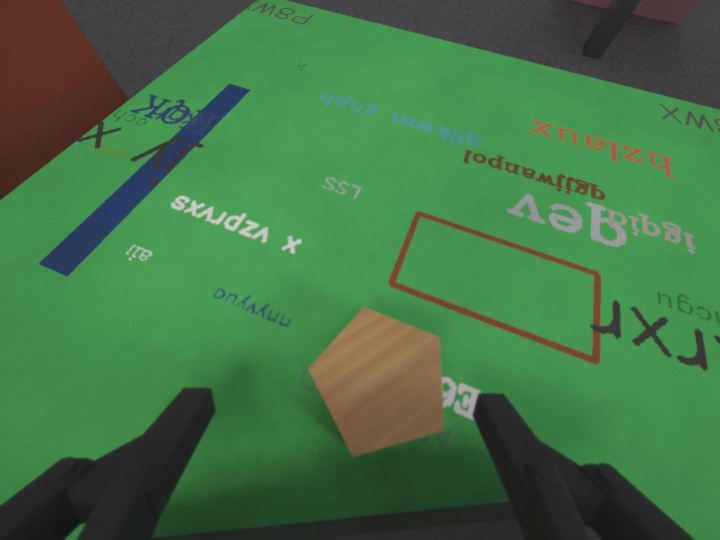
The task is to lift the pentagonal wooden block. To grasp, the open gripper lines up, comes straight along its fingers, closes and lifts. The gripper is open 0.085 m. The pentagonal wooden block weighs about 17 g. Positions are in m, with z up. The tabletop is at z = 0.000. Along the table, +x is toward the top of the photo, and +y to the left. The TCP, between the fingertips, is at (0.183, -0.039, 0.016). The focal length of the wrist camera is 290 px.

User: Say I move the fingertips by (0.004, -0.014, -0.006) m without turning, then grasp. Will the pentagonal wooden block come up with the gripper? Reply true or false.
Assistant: true

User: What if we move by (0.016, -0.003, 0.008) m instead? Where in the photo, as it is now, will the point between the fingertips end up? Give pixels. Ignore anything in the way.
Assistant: (355, 348)

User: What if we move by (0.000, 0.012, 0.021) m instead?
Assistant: (299, 398)

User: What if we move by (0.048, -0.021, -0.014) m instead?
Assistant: (395, 285)
